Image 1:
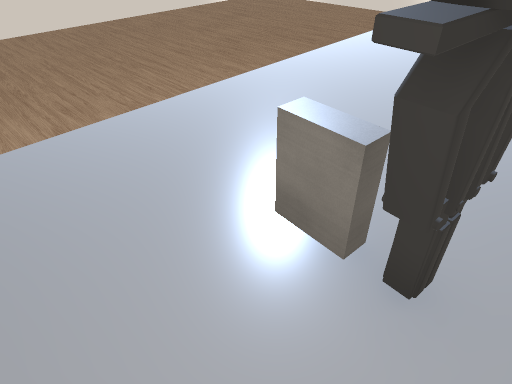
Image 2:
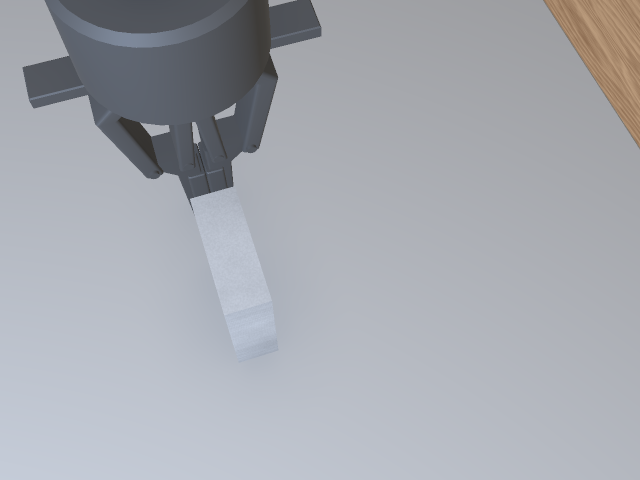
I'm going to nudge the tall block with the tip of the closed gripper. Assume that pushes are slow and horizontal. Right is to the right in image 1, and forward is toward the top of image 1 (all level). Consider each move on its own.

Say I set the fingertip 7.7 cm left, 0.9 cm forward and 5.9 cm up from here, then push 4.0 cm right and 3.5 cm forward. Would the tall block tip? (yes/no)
yes

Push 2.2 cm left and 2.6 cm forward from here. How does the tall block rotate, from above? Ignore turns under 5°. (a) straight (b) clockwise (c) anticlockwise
a

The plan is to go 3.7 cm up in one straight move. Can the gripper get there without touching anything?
Yes.

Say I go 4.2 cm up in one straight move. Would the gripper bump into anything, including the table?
No

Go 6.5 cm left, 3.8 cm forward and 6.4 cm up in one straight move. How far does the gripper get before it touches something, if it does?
About 3.1 cm

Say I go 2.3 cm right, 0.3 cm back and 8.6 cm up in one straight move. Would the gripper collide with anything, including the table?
No

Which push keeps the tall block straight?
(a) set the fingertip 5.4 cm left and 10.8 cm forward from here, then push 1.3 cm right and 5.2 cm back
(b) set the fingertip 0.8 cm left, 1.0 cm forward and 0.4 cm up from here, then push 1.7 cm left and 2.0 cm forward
(b)

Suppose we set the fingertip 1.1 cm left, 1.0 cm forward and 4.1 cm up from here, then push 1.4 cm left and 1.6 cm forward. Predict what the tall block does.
It slides along with almost no turn.
